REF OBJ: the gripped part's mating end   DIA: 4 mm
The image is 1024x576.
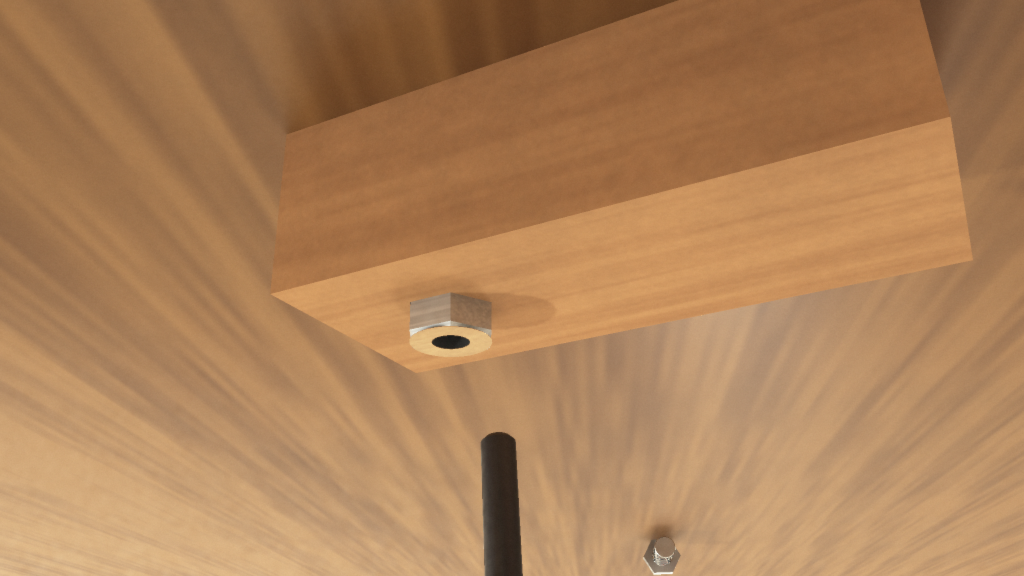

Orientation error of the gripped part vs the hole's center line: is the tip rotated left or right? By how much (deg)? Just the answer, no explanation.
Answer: left, 1.3 degrees
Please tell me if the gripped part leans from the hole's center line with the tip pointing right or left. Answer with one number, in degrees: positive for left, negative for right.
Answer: 1.3
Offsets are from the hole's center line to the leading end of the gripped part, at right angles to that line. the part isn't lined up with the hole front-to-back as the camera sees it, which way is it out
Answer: back, away from the camera
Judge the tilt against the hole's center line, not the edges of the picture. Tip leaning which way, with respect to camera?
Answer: Away from the camera.
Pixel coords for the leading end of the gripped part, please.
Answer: (497, 437)
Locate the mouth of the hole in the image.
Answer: (450, 341)
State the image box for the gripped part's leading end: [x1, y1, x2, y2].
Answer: [485, 432, 510, 442]
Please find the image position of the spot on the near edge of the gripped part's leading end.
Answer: (498, 432)
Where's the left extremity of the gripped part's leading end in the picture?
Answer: (485, 437)
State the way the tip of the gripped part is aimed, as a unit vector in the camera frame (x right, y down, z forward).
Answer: [-0.05, -0.82, 0.56]
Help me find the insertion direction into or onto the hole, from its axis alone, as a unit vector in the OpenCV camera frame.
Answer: [-0.02, -0.90, 0.43]
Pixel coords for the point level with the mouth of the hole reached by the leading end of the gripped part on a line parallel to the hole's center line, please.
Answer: (496, 353)
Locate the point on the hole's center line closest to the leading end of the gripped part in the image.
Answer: (449, 428)
